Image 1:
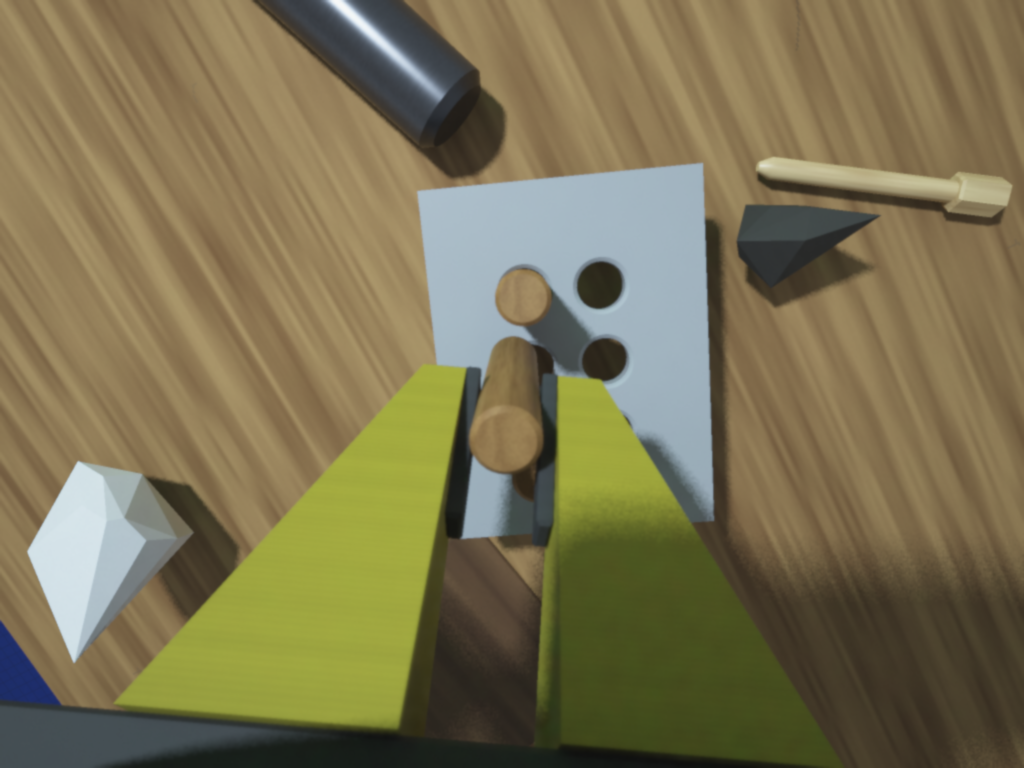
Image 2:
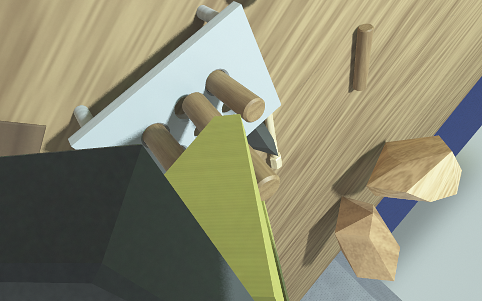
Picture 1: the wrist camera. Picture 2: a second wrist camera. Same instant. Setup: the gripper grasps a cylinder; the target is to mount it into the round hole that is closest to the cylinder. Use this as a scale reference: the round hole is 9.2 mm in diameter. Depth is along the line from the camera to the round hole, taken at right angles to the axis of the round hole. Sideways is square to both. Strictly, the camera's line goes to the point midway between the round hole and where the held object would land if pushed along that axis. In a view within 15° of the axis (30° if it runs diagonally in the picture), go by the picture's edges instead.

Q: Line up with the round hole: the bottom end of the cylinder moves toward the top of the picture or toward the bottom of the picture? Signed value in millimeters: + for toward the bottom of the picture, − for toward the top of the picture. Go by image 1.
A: +2.4
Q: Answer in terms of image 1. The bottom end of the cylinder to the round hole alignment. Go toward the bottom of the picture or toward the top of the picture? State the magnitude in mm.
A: down, 2.4 mm
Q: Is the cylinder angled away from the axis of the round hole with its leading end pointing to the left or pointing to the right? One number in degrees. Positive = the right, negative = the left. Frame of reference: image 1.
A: -1
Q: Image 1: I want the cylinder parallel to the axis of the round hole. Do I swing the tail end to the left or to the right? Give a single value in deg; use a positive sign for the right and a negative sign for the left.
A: -1
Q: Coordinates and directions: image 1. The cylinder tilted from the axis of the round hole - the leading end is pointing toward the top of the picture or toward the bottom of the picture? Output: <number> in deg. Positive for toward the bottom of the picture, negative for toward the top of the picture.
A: -5
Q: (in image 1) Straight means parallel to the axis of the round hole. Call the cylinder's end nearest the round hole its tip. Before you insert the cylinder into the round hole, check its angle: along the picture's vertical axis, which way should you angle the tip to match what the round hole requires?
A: Down
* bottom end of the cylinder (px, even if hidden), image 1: [513, 358]
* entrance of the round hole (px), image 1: [531, 368]
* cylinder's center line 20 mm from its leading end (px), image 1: [510, 387]
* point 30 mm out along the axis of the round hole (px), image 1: [530, 401]
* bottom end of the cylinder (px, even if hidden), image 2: [193, 102]
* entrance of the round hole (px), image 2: [187, 108]
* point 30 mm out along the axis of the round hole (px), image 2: [235, 155]
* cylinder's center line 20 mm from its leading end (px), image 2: [221, 135]
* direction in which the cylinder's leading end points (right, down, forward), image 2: [-0.51, -0.58, 0.63]
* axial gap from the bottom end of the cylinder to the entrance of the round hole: 3.3 mm
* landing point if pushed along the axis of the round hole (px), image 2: [188, 98]
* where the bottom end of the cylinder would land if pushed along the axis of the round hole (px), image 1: [513, 355]
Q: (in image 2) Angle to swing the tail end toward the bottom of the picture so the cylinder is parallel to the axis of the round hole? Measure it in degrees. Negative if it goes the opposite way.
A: -5
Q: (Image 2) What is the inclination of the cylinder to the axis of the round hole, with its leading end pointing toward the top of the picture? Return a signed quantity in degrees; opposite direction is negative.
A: +5
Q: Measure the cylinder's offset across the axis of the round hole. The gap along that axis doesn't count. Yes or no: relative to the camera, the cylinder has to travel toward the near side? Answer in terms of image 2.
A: No
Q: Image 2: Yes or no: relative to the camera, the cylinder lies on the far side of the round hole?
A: No
